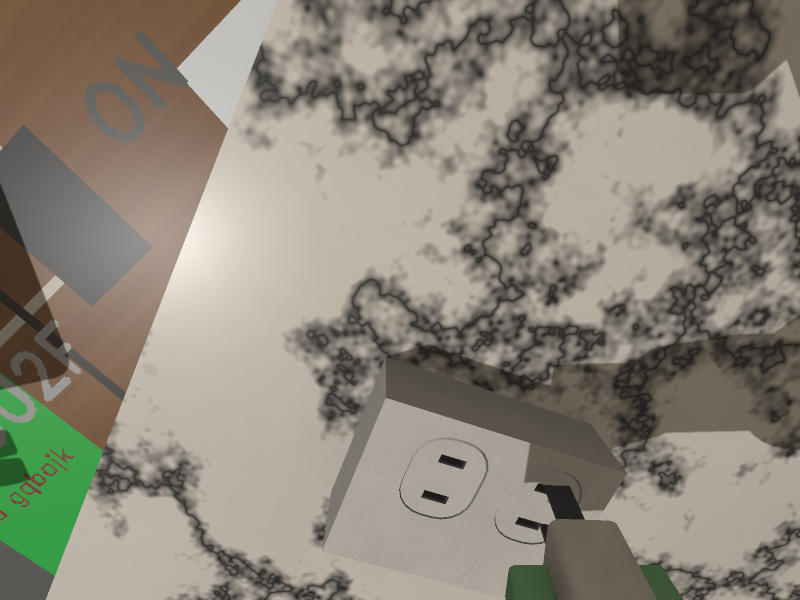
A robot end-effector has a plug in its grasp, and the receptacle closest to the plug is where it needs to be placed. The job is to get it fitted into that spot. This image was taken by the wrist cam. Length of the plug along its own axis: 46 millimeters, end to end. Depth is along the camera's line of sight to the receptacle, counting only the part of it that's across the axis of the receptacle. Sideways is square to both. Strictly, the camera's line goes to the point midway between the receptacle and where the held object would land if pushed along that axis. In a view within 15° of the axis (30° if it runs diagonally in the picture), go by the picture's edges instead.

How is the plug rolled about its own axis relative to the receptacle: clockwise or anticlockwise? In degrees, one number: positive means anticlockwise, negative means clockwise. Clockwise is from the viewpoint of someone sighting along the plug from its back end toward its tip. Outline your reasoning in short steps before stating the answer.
Across its tip, its midline runs from (542, 506) to (566, 506)
Matched to the receptacle, that would run from (543, 502) to (565, 510)
So it's rolled about 21° anticlockwise
Answer: 21
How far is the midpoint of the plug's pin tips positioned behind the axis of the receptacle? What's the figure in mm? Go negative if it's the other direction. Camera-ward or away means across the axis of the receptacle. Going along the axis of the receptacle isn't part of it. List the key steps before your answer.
Tip at (554, 506), receptacle at (537, 507)
Gap along the axis ≈ 7.8 mm
Pushed straight in, it lands at (544, 485)
Its miss has a component of 17.7 px toward the viewer
Scale that way ≈ 2.78 px/mm
Offset = 17.7 / 2.78 = 6.4 mm
Answer: -6.4
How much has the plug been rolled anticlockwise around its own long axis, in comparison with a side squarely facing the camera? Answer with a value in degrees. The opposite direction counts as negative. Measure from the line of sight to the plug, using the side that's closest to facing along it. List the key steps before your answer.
Across its tip, its midline runs from (542, 506) to (566, 506)
Square to the camera, that would run from (542, 509) to (565, 503)
So it's rolled about 22° clockwise
Answer: -22
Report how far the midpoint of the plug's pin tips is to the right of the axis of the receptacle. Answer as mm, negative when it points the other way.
4.2
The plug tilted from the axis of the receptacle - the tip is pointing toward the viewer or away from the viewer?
away
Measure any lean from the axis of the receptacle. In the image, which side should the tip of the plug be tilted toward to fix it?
Left
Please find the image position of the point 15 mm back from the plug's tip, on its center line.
(572, 553)
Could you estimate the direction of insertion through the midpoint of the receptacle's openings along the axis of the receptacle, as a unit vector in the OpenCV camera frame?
[-0.03, -0.32, 0.95]
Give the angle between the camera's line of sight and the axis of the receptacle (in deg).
46°
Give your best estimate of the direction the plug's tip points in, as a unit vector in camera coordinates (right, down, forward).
[0.04, -0.30, 0.95]
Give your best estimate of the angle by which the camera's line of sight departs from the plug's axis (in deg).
44°
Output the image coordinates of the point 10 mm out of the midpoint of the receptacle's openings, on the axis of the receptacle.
(549, 535)
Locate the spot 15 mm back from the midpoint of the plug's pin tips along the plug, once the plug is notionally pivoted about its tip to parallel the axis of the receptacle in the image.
(576, 554)
